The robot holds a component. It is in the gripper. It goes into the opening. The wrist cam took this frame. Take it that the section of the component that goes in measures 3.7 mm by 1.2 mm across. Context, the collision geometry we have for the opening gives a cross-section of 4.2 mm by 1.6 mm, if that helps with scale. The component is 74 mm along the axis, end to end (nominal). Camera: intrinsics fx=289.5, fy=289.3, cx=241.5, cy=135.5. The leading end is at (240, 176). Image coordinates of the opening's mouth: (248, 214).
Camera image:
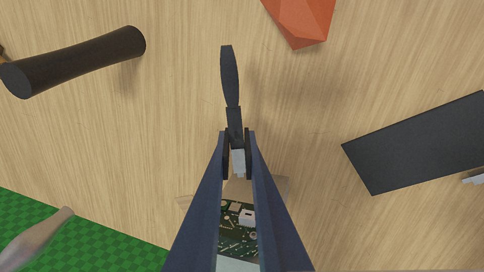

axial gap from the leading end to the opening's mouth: 28.8 mm

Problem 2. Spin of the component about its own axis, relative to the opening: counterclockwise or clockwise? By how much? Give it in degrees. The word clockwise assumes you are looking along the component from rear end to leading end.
Unclear from this view: probably between 9° clockwise and 44° counterclockwise. A closer look or another angle would help.

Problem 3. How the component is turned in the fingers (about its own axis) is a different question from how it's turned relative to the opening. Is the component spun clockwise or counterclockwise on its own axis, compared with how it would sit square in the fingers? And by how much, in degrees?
Hard to tell from this view: somewhere between 43° clockwise and 10° counterclockwise. A closer look or another angle would help.

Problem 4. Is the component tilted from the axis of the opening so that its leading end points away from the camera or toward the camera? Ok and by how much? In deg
away, 1°

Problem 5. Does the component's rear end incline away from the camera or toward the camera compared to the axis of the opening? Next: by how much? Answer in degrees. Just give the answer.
toward, 1°

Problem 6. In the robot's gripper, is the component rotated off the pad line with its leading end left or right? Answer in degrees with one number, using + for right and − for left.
5
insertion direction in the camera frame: [0.04, 0.87, 0.49]

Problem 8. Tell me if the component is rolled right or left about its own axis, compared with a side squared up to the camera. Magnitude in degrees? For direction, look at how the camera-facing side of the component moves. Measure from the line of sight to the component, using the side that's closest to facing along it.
Can't tell exactly from this view: somewhere between 36° left and 17° right. I'd look again from closer, or from another side.
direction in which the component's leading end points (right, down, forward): [0.09, 0.86, 0.51]
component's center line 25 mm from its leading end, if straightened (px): (238, 139)
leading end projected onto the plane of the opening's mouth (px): (242, 213)
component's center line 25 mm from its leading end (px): (236, 139)
